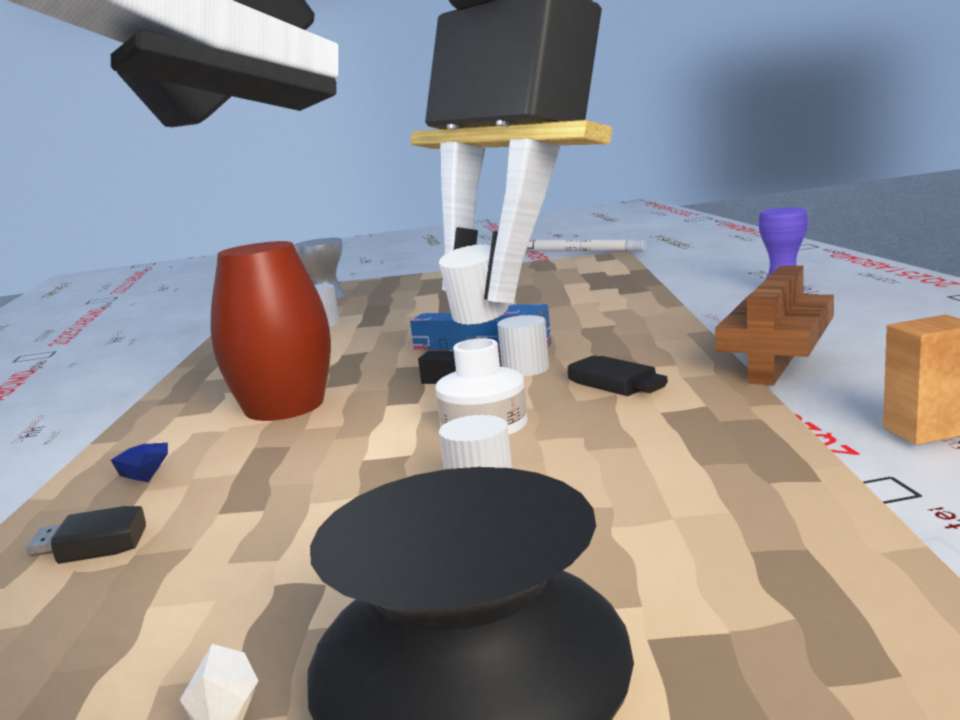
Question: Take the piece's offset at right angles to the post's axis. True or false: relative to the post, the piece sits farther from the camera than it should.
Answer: True
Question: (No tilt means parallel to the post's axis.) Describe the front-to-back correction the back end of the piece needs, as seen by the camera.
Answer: Leaning away from the camera
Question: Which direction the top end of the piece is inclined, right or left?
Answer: It is inclined to the left.
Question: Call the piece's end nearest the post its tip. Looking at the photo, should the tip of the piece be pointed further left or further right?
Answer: It should be pointed further left.
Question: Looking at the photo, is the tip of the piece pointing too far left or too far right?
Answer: It's pointing too far right.
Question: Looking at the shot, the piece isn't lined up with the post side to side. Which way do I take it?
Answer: Left
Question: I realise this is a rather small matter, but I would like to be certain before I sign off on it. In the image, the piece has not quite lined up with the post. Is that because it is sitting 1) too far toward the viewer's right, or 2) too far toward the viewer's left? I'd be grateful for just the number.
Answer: 1
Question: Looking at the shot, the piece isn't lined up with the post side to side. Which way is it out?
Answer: Right
